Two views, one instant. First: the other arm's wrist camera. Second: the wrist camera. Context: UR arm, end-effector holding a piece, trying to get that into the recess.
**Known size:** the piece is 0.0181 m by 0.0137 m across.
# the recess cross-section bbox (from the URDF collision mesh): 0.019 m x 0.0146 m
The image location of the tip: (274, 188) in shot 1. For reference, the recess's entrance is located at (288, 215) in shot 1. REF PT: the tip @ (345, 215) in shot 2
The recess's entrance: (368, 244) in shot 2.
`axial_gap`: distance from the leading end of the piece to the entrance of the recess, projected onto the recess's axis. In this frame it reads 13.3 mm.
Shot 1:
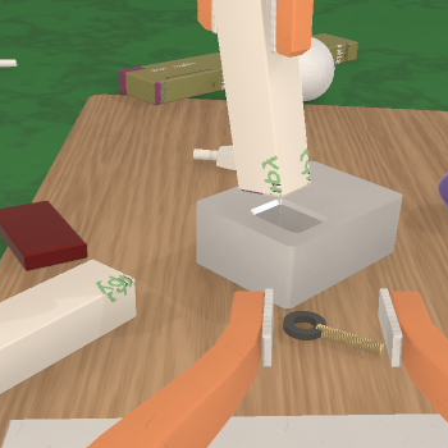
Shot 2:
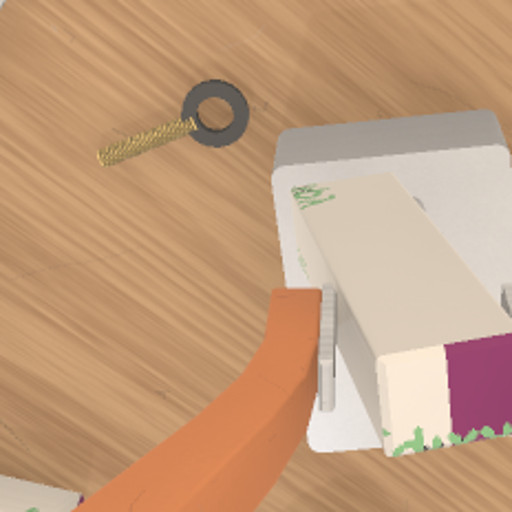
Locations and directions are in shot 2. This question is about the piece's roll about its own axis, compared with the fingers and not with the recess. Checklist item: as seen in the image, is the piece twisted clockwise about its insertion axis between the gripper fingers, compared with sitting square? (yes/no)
No
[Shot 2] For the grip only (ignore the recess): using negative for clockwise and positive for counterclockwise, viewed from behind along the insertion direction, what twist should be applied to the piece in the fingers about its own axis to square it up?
-6°
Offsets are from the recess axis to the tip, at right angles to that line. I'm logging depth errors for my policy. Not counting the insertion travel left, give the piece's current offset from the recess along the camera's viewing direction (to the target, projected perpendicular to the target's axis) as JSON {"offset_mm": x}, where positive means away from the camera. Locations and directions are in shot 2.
{"offset_mm": -11.0}
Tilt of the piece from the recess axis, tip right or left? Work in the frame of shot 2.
Left
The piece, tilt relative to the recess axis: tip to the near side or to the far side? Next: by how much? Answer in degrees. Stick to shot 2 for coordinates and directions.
Far side, 3 deg
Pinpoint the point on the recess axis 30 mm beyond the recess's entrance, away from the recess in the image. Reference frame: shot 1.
(295, 125)
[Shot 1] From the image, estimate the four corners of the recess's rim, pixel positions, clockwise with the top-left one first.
(251, 211), (281, 199), (325, 218), (296, 231)
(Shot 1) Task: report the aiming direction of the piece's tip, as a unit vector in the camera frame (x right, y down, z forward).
[0.10, 0.89, 0.44]
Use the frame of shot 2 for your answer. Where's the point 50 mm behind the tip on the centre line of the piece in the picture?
(414, 328)
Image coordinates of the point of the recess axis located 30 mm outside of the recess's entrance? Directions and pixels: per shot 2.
(370, 315)
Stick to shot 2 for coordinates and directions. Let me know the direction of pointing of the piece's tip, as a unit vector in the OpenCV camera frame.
[-0.19, -0.38, 0.91]
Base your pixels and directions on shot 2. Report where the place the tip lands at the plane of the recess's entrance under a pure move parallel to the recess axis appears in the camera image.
(345, 188)
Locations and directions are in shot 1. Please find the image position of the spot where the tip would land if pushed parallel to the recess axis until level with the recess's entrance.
(272, 228)
